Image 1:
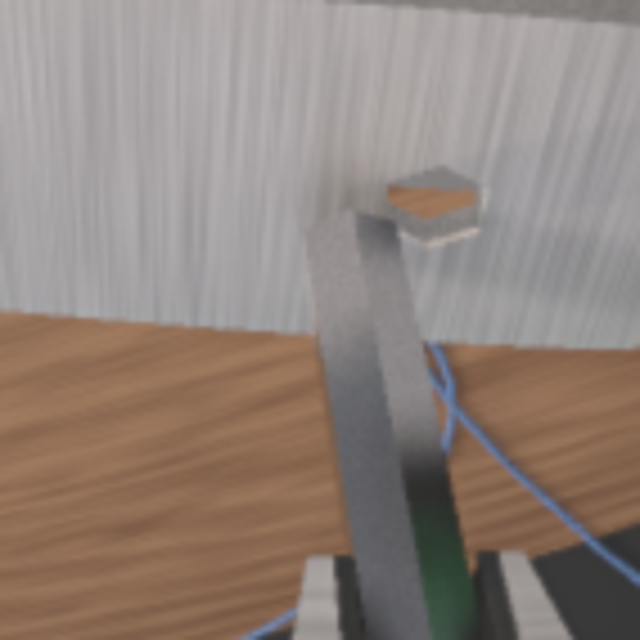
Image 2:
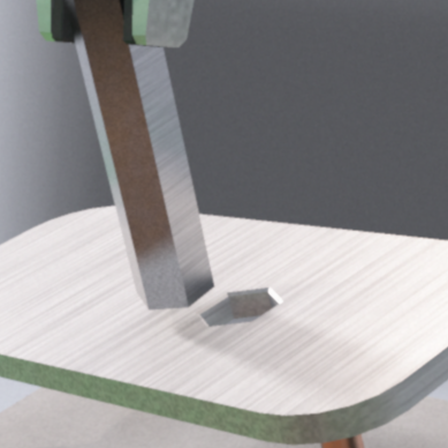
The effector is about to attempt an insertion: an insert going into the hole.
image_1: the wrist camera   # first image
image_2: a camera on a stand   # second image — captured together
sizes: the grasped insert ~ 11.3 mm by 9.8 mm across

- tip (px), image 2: (175, 289)
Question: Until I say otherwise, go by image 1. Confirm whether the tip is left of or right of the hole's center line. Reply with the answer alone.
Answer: left
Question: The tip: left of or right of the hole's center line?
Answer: left
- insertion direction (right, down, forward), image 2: [0.22, 0.91, 0.35]
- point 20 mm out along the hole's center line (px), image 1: (443, 356)
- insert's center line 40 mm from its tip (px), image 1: (411, 590)
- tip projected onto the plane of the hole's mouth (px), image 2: (180, 308)
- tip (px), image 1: (348, 242)
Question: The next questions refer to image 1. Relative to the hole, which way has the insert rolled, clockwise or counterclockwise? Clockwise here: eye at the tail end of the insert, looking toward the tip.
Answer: counterclockwise
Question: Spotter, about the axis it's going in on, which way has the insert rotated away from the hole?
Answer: Counterclockwise
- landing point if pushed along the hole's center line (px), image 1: (348, 222)
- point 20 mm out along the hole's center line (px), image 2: (204, 171)
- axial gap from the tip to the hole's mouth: 3.0 mm
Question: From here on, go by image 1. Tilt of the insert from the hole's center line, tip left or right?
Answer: left
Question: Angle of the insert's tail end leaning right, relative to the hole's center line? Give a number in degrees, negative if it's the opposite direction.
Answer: 8
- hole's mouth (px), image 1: (433, 208)
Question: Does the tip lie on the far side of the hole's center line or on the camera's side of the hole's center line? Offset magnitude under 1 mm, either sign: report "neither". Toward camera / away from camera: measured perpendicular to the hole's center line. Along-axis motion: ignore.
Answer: far side
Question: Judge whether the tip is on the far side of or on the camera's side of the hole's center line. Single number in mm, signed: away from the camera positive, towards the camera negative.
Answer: 1.6
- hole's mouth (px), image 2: (238, 306)
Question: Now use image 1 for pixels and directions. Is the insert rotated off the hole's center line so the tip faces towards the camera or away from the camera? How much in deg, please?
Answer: towards, 6°
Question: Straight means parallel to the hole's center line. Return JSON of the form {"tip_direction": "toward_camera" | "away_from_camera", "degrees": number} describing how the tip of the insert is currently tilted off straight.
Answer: {"tip_direction": "toward_camera", "degrees": 6}
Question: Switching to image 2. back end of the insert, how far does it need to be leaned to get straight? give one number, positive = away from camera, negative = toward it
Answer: +10°
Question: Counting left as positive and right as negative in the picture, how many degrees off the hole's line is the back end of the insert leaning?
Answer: -2°
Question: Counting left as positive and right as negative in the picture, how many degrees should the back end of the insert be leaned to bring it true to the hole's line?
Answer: 2°
